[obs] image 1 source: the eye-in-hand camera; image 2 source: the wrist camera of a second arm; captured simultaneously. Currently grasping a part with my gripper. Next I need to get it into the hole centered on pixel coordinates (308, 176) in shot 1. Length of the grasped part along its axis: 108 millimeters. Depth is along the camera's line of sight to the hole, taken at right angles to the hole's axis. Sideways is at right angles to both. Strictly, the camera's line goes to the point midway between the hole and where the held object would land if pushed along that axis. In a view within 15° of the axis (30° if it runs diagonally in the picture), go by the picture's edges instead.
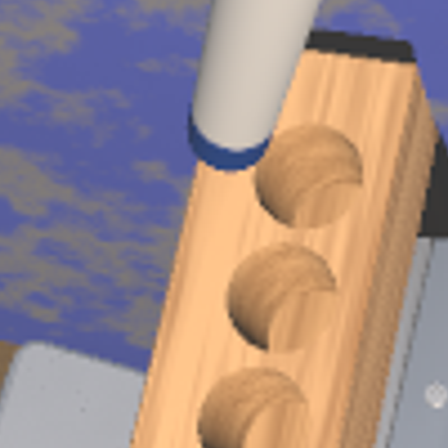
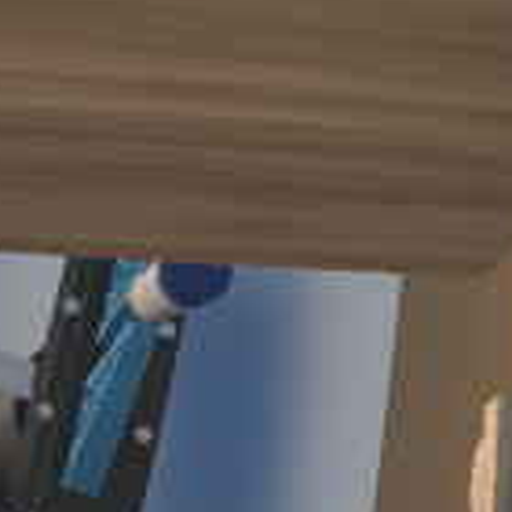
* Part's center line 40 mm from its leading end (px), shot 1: (259, 20)
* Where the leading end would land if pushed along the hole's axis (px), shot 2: (256, 147)
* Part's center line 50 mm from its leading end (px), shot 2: (166, 289)

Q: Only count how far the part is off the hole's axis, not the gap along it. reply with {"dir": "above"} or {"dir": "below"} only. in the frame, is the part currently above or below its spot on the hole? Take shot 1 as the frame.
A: {"dir": "below"}

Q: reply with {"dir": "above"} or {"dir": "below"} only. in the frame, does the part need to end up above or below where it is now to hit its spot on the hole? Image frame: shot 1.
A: {"dir": "above"}
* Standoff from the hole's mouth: 41.4 mm

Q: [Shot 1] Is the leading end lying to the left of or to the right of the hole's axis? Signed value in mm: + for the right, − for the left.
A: -3.6

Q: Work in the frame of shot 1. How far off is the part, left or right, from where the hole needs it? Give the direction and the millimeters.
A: 3.6 mm left
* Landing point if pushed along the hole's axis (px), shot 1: (285, 217)
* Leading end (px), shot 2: (197, 269)
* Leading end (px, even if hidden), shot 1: (228, 134)
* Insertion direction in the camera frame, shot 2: [0.14, -0.41, -0.90]
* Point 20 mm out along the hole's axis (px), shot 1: (284, 135)
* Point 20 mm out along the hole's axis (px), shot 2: (274, 202)
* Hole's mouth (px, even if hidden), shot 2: (311, 137)

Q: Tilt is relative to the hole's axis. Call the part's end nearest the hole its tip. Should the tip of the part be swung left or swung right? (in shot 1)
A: It should be swung right.

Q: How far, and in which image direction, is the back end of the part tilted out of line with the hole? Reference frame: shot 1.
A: 17.6° to the right
